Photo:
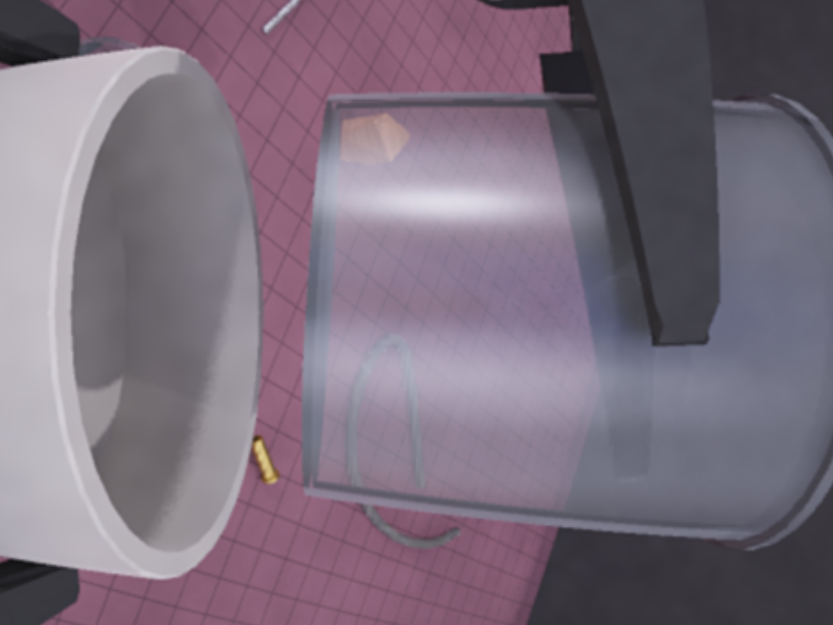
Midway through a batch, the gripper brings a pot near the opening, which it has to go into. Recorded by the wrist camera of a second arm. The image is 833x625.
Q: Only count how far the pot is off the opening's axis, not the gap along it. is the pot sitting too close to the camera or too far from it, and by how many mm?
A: too far from the camera, 8 mm

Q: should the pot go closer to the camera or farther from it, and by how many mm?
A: closer to the camera, 8 mm

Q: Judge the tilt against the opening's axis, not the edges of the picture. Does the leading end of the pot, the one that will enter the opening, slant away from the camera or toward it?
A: toward

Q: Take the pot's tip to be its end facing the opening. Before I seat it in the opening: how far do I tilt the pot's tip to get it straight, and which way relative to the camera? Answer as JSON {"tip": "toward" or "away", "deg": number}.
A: {"tip": "away", "deg": 9}

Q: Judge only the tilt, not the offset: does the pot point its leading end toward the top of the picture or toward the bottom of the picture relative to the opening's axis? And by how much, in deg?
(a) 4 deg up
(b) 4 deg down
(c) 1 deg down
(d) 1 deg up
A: a

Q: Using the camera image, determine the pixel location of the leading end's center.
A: (319, 295)

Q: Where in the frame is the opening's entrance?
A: (191, 312)

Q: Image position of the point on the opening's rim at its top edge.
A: (196, 82)

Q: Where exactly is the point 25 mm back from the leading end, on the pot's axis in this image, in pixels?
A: (501, 306)

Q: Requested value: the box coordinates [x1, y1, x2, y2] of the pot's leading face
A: [301, 96, 333, 493]

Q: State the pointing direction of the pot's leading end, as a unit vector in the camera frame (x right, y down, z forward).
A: [-1.00, -0.06, -0.04]

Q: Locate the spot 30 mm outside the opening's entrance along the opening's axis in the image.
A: (422, 312)

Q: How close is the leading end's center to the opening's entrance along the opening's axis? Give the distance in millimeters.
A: 15 mm

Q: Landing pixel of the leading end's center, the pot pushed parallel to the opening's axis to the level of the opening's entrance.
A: (212, 295)

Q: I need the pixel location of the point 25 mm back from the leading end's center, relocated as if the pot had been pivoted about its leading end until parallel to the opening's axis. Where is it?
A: (504, 294)
